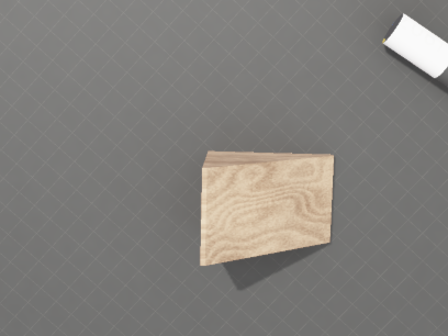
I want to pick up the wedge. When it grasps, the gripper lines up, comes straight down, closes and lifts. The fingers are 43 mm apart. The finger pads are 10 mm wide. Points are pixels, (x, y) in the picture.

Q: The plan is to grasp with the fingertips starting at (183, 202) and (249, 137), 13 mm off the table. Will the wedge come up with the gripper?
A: No
